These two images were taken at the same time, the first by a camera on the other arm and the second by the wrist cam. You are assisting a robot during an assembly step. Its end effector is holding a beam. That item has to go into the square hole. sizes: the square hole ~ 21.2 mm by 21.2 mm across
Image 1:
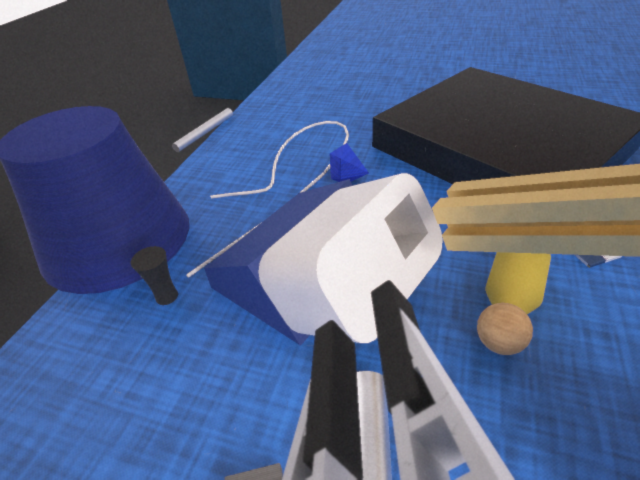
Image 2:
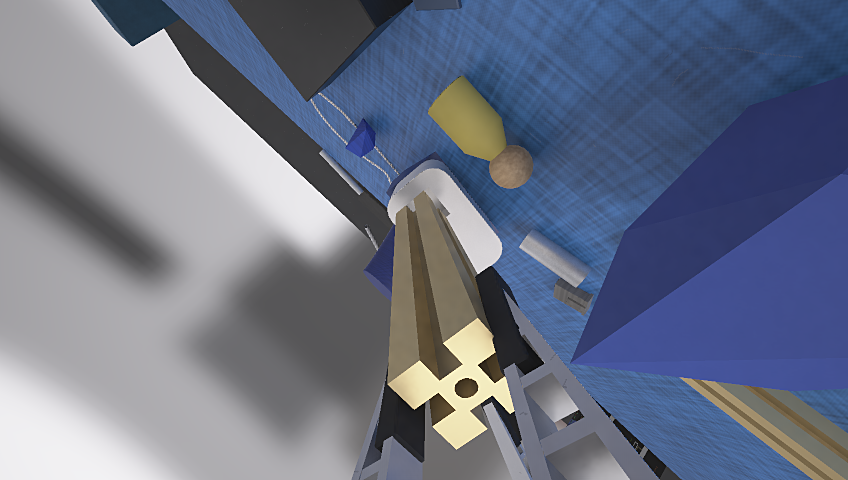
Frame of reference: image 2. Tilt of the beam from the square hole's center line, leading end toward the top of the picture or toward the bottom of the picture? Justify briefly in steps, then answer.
Leading end at [421, 215]
50 mm back along its center line: [428, 241]
If it were straight, that would be at [418, 248]
The difference has a component of 6.2 px toward the top of the picture
At about 2.21 px/mm, that's 6.2 / 2.21 = 2.8 mm
Its back end leans asin(2.8 / 50) = 3° that way, so its leading end points toward the bottom of the picture
=> Down

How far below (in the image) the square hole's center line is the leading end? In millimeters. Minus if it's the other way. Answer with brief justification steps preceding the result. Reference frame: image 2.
Leading end at [421, 215], square hole at [425, 211]
Gap along the axis ≈ 19.9 mm
Pushed straight in, it lands at [421, 206]
Its miss has a component of 4.8 px toward the top of the picture
Scale that way ≈ 1.59 px/mm
Offset = 4.8 / 1.59 = 3.0 mm
=> -3.0

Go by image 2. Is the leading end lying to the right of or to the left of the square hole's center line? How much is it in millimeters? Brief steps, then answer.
Leading end at [421, 215], square hole at [425, 211]
Gap along the axis ≈ 19.9 mm
Pushed straight in, it lands at [421, 206]
Its miss has a component of 4.0 px to the left
Scale that way ≈ 1.64 px/mm
Offset = 4.0 / 1.64 = 2.4 mm
=> 2.4 mm left

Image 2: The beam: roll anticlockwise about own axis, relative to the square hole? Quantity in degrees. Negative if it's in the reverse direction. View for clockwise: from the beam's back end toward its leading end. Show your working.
Across its leading end, its midline runs from [407, 226] to [435, 204]
Matched to the square hole, that would run from [407, 226] to [435, 204]
So it's rolled about 0°
=> 0
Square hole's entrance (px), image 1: [407, 226]
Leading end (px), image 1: [451, 216]
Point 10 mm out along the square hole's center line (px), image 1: [426, 223]
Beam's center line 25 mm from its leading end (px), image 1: [513, 213]
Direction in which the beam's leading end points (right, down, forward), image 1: [-0.67, -0.01, 0.74]
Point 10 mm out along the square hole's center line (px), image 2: [425, 216]
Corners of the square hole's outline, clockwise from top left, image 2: [401, 209], [428, 187], [450, 213], [423, 234]
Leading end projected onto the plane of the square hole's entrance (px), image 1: [411, 221]

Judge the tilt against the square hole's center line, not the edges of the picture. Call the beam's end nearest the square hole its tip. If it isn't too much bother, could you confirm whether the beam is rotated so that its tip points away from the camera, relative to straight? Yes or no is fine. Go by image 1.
No
